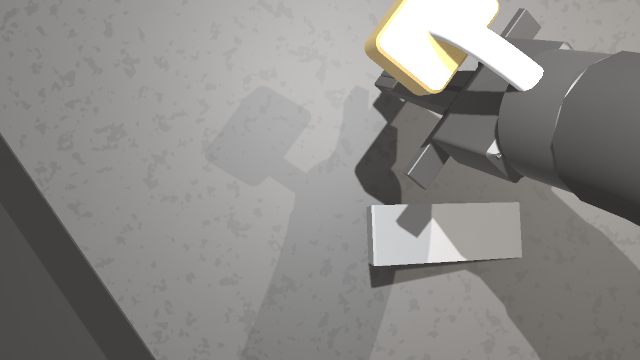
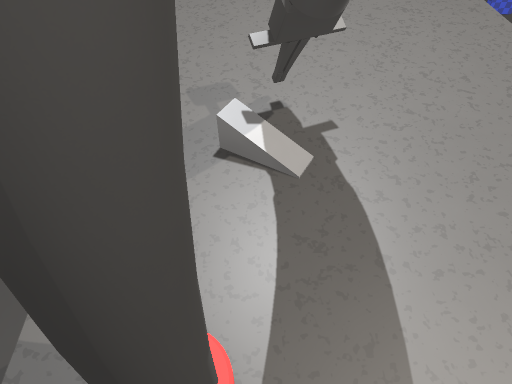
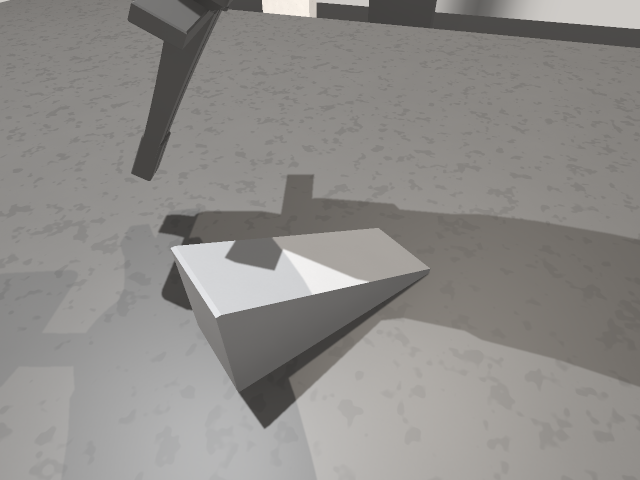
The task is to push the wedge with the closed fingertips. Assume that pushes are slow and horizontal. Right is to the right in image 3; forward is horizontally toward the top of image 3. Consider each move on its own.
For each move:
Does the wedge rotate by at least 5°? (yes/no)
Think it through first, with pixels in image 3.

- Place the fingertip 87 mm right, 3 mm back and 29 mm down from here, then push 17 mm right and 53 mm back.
Center of mass: [290, 290]
Path: [305, 213] to [336, 280]
Looking along the push, its line passes 25 mm left of the center of mass.
Pushing on the left turns it clockwise.
Answer: yes

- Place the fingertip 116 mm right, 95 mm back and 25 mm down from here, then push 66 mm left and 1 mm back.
Center of mass: [290, 290]
Path: [367, 345] to [208, 349]
Looking along the push, its line passes 24 mm left of the center of mass.
Pushing on the left turns it clockwise.
Answer: yes

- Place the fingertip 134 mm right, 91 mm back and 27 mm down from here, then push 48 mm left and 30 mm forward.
Center of mass: [290, 290]
Path: [409, 339] to [300, 286]
Looking along the push, its line passes 11 mm right of the center of mass.
Pushing on the right turns it counterclockwise.
Answer: yes
